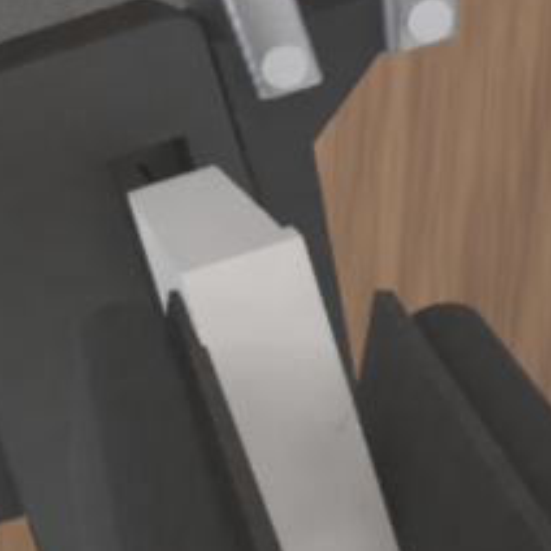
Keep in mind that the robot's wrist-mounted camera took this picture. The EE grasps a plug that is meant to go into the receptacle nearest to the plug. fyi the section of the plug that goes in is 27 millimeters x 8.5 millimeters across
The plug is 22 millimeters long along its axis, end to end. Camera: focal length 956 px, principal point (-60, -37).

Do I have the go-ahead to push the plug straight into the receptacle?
Yes. It's lined up and straight, so push it straight in.
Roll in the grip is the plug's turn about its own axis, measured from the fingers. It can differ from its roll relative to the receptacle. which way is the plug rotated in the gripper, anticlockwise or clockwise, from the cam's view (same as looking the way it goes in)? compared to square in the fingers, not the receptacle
anticlockwise
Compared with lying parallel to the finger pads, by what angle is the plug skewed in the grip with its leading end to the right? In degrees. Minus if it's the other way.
0
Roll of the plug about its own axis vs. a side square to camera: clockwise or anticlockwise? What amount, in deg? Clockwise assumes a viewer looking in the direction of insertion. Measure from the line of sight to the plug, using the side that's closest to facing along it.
clockwise, 16°
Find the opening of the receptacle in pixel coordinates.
(183, 268)
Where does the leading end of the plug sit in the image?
(212, 312)
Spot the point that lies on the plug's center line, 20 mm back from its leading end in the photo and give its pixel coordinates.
(290, 428)
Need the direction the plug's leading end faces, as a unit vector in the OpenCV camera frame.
[0.00, -0.06, 1.00]
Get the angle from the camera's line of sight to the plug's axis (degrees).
28°
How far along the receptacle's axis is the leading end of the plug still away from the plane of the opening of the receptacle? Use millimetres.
11 mm
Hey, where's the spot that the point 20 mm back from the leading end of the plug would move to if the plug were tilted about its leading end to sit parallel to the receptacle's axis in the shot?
(290, 428)
